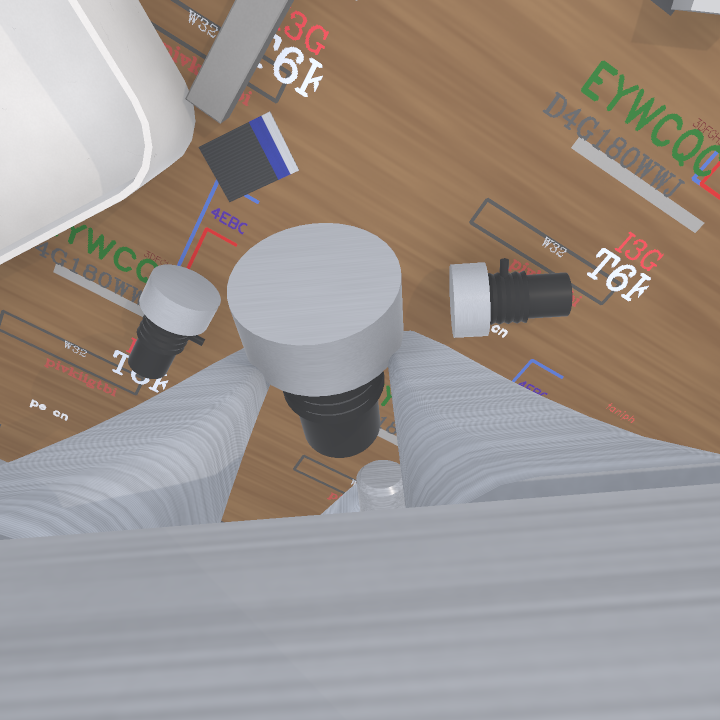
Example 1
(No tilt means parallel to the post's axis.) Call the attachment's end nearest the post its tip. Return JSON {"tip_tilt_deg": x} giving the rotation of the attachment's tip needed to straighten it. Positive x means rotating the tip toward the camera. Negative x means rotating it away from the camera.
{"tip_tilt_deg": 19}

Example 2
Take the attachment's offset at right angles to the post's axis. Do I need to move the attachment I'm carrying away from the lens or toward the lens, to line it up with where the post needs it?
I need to move it toward the lens.

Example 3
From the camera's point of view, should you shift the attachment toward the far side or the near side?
The near side

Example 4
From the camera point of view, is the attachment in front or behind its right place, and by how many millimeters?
Behind, 9.3 mm

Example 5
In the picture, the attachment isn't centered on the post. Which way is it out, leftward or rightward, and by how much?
Leftward, 8.3 mm

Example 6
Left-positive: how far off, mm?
8.3 mm
